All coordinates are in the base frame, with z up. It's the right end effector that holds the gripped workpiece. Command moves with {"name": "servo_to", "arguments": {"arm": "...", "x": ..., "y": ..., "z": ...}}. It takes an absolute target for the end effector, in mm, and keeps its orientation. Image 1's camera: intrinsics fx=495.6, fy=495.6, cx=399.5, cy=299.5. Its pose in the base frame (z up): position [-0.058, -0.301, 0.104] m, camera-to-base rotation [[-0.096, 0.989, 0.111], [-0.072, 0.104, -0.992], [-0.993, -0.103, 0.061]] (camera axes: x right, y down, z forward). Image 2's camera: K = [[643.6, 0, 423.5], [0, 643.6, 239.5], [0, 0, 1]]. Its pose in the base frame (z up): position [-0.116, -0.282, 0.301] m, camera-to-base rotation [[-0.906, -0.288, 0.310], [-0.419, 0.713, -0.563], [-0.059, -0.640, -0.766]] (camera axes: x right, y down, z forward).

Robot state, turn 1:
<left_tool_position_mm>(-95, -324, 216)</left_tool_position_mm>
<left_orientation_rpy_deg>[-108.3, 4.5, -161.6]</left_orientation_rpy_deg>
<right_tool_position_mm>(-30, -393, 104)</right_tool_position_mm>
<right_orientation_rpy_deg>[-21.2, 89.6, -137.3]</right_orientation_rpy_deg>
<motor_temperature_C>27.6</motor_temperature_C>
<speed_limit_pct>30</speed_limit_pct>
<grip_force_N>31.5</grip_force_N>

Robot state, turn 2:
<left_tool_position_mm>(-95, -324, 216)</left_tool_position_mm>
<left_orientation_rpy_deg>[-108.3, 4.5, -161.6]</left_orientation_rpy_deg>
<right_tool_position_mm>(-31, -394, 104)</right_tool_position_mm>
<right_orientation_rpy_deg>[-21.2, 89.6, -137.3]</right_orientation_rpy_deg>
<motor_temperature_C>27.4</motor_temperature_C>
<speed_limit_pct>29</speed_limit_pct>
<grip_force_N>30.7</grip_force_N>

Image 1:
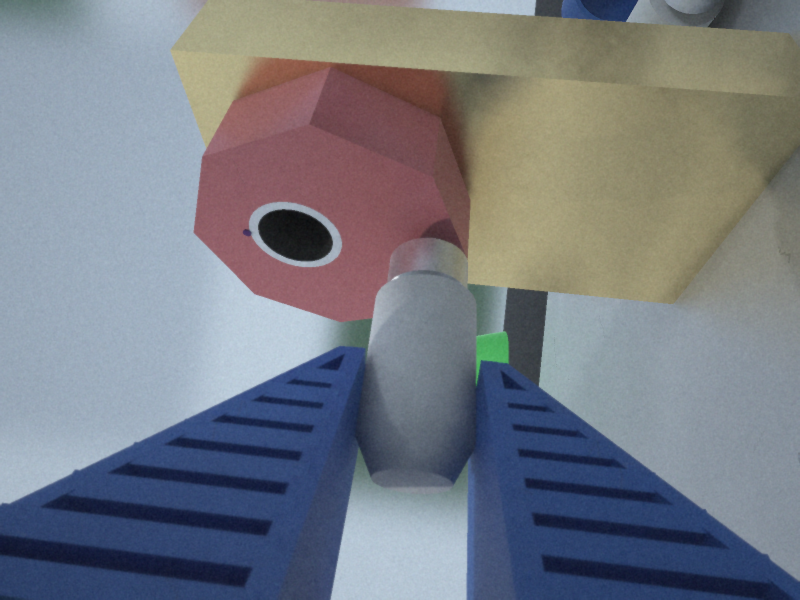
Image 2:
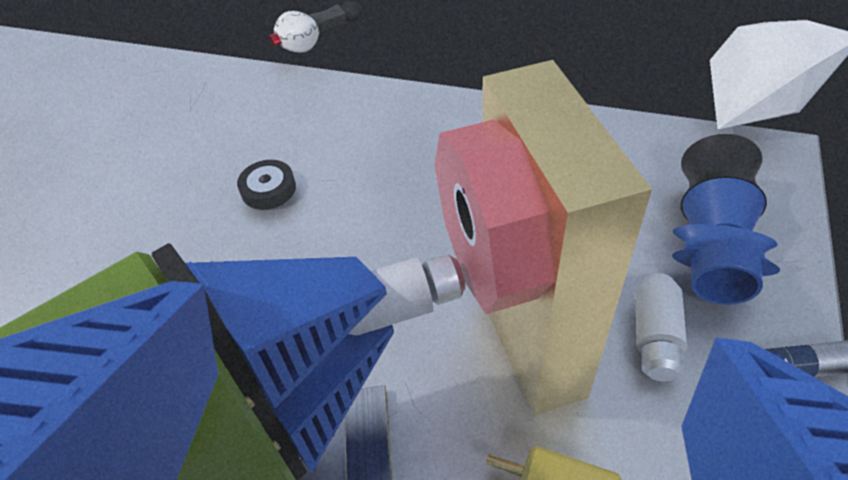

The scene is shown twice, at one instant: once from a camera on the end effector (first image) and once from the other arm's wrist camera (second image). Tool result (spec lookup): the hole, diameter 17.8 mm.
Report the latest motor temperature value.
27.4 C
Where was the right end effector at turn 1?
(-30, -393, 104)
